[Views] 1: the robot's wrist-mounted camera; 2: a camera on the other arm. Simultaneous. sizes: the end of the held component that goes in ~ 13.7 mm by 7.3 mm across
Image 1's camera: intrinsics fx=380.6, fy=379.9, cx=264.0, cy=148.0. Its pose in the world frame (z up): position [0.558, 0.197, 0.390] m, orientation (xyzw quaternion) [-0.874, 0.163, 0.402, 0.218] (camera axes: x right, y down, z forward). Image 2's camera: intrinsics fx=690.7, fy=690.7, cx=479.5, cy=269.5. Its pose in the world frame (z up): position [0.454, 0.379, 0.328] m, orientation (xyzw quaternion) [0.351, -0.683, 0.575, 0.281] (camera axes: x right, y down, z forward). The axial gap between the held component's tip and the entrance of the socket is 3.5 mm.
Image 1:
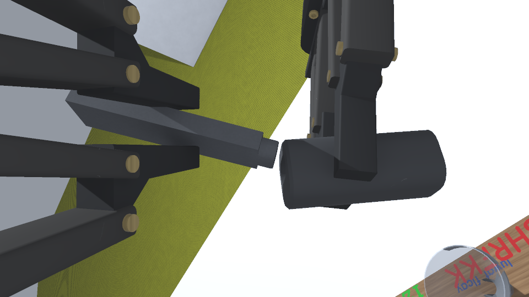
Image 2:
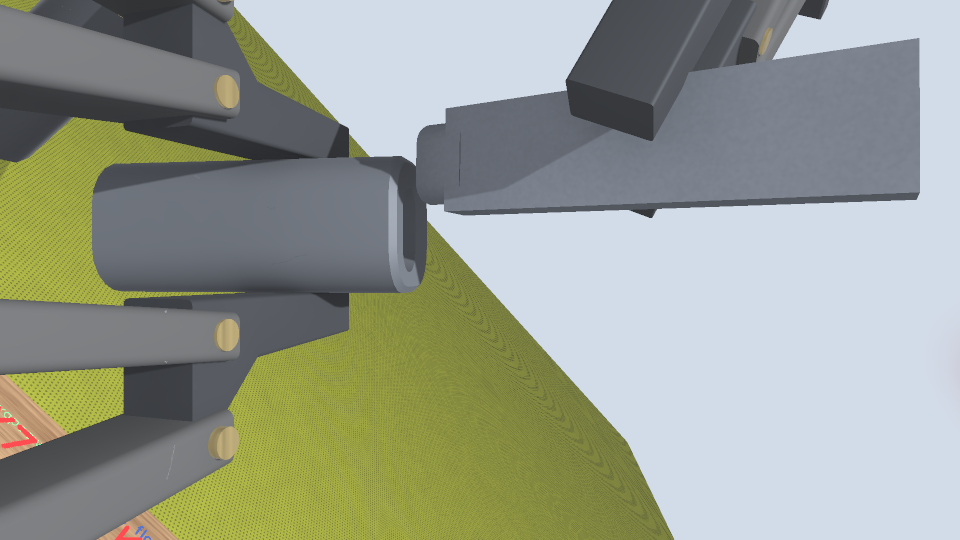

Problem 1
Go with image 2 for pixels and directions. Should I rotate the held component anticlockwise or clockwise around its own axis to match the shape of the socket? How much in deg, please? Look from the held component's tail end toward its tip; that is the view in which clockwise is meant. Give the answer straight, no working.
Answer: 2 degrees anticlockwise
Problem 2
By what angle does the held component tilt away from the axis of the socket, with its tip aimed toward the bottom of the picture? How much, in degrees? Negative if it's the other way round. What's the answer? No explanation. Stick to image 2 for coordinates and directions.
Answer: 2
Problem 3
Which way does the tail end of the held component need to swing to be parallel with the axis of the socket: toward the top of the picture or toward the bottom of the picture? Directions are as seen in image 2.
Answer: down
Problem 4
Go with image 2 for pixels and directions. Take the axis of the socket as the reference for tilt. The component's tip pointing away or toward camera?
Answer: away
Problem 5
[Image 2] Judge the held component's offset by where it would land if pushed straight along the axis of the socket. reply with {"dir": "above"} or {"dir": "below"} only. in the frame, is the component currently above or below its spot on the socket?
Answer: {"dir": "above"}
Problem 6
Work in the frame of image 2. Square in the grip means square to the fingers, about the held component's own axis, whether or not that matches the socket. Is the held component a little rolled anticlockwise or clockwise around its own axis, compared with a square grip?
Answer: anticlockwise
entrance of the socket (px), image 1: [282, 169]
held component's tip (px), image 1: [275, 155]
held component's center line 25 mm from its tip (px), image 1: [206, 137]
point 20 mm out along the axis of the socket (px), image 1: [228, 173]
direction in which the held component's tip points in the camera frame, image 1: [0.97, 0.25, -0.06]
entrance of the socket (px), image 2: [409, 229]
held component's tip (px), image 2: [427, 165]
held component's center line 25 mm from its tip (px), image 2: [561, 153]
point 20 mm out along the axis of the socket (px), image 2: [523, 228]
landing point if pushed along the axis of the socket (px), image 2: [408, 166]
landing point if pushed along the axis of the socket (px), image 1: [285, 154]
